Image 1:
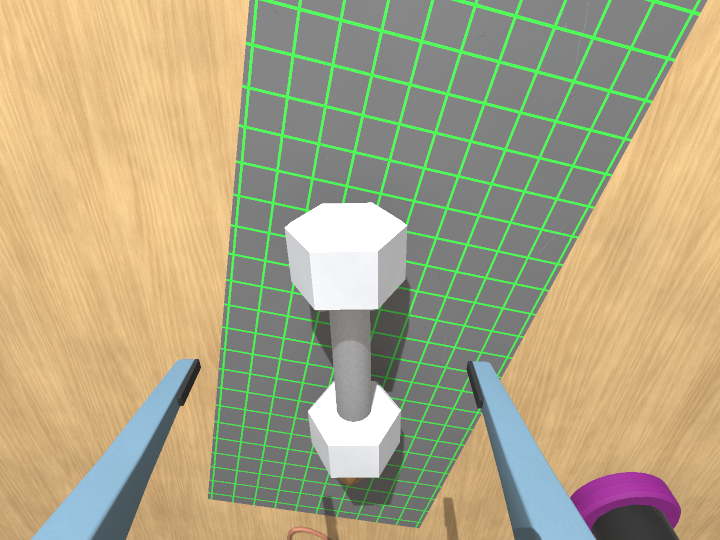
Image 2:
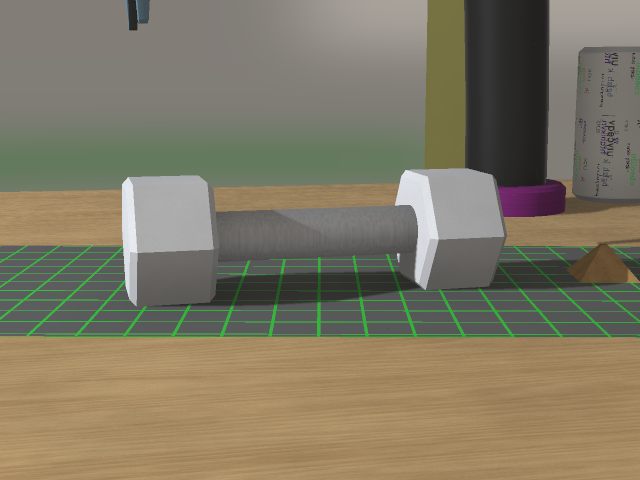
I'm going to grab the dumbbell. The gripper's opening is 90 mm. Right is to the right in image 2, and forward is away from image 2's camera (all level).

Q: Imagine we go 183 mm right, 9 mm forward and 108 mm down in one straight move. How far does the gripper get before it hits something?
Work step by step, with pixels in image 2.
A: Path of the gripper's tip: (137, 27) to (533, 260)
Height above the table: 125 mm to 17 mm
After 154 mm, a finger hits the dumbbell at (401, 185).
Answer: About 154 mm
